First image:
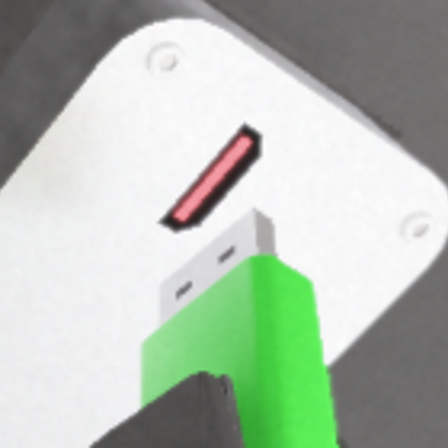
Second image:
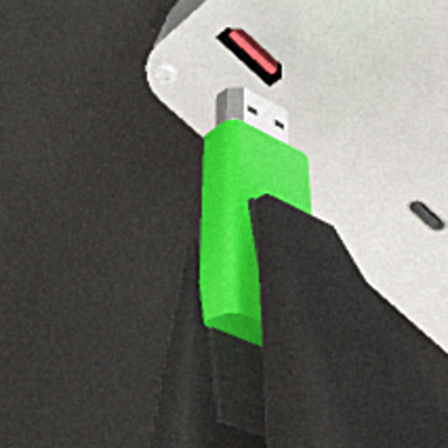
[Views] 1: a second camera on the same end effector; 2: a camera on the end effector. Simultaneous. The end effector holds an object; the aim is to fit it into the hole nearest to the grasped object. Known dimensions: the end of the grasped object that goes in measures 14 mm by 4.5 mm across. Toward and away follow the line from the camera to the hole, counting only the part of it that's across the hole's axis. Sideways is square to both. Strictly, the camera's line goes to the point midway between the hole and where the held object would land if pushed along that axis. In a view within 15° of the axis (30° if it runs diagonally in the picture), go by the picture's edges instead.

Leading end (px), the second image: (255, 104)
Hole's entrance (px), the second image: (252, 54)
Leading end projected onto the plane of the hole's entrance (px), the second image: (262, 72)
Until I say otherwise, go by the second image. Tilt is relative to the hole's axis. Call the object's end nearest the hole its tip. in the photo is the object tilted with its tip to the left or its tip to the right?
left
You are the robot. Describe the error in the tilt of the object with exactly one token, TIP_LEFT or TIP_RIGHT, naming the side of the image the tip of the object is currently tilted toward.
TIP_LEFT
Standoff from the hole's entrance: 11.0 mm
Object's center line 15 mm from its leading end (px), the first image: (226, 359)
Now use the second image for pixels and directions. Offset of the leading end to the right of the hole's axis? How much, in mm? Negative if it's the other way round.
2.5
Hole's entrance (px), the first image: (215, 182)
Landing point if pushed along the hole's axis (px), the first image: (183, 206)
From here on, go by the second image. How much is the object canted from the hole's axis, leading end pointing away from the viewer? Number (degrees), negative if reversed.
-17
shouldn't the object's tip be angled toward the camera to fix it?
no
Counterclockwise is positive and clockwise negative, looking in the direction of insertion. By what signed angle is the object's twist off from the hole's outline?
+3°
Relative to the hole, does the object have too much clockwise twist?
No.
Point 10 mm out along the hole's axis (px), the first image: (250, 227)
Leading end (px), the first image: (220, 255)
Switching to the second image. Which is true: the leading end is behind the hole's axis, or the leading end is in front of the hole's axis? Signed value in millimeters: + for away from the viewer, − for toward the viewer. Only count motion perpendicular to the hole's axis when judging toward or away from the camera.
3.2
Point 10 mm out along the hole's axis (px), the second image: (245, 83)
